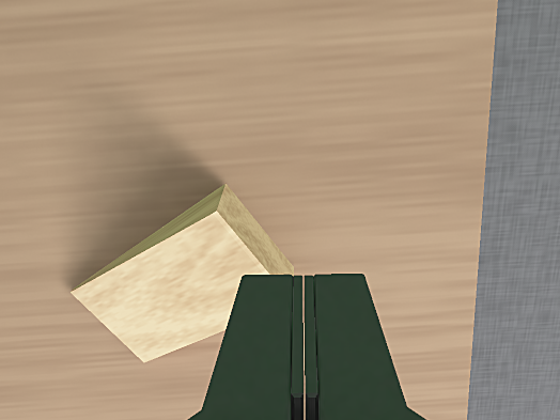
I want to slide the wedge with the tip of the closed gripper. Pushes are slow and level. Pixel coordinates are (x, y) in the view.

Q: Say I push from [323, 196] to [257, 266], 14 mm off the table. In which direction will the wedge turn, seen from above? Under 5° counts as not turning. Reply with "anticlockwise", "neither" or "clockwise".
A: clockwise
